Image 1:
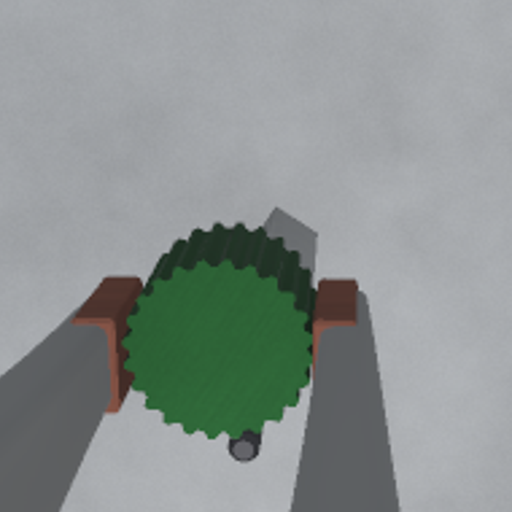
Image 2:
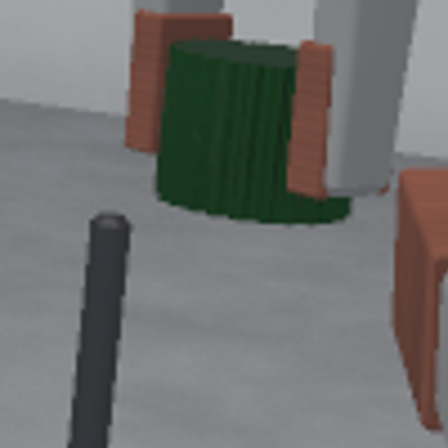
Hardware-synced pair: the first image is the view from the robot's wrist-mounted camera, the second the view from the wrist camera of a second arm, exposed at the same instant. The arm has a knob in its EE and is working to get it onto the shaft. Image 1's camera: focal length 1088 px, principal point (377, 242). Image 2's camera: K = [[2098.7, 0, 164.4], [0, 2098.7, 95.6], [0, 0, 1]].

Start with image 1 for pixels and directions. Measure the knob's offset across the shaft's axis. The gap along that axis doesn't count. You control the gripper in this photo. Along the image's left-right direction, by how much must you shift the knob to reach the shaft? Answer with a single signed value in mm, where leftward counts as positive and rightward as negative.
-7 mm

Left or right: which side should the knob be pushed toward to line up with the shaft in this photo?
right

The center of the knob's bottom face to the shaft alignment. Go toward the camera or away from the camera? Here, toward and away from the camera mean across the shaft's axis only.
Away

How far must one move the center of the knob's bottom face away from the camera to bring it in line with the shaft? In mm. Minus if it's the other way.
26

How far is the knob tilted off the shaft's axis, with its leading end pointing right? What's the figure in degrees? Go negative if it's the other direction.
0
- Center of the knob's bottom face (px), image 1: (233, 304)
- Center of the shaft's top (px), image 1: (243, 450)
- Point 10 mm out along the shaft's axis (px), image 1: (238, 478)
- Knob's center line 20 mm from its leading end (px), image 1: (220, 348)
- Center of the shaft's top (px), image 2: (111, 215)
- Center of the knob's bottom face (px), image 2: (252, 203)
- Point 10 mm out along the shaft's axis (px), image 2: (119, 142)
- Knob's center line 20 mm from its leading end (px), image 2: (267, 64)
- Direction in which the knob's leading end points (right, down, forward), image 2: [-0.10, 0.98, 0.14]
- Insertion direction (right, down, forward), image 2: [-0.10, 0.98, 0.14]
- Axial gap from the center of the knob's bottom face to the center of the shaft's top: 0 mm
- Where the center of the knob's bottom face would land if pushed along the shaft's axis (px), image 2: (252, 204)
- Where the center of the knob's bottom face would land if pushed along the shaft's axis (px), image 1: (233, 303)
